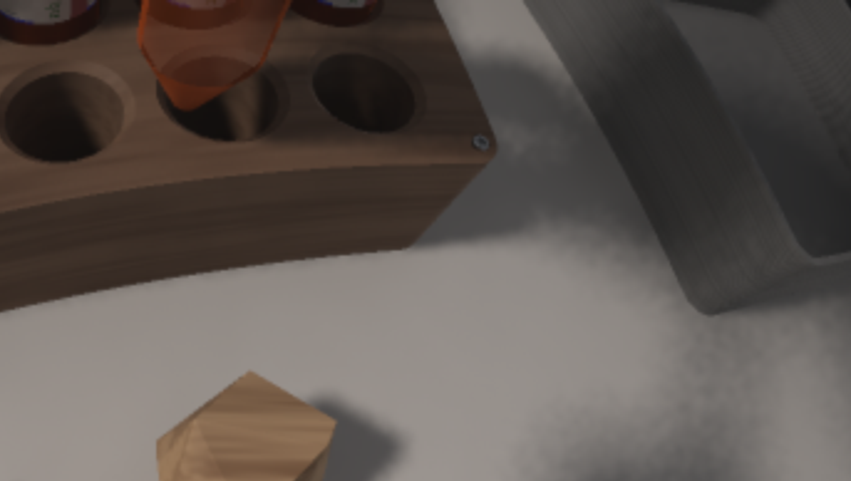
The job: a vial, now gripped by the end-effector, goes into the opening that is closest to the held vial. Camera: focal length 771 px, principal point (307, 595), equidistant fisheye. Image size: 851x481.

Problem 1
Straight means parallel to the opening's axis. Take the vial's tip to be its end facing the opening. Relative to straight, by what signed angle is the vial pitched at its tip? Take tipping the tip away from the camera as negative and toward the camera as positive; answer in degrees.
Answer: -4.9°
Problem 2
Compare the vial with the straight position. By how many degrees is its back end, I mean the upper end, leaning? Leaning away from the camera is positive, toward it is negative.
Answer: -4.9°
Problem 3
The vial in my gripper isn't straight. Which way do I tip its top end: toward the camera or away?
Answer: Away from the camera.
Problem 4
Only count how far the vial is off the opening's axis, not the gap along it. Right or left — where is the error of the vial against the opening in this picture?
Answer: Left
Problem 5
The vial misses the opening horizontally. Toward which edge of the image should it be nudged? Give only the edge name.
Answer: right
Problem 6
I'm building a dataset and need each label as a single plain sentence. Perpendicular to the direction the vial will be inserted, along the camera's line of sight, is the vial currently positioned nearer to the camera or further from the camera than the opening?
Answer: It is positioned nearer to the camera.
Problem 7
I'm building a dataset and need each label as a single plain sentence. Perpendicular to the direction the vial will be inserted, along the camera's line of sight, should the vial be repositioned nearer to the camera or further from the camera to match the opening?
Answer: It should be repositioned further from the camera.
